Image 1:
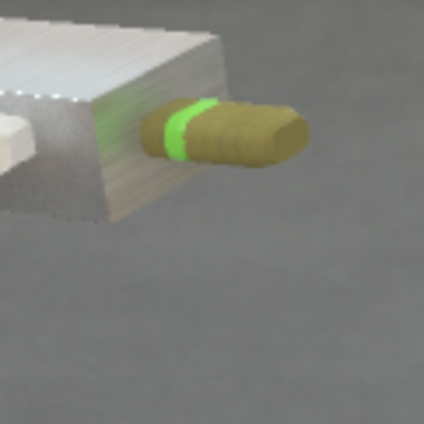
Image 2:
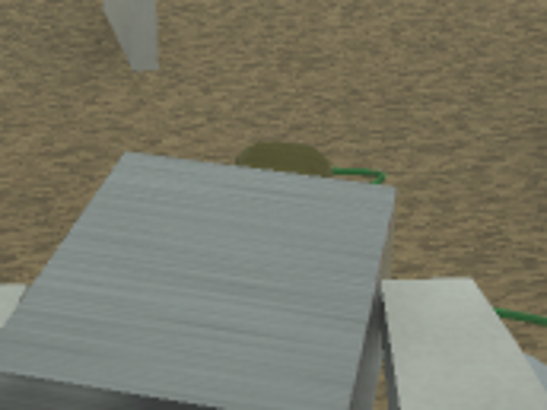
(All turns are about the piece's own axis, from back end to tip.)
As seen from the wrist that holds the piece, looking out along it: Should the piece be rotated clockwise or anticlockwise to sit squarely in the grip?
Anticlockwise

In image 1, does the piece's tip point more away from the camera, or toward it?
Toward

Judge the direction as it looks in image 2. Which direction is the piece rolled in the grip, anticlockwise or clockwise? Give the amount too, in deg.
Clockwise, 4.2 degrees
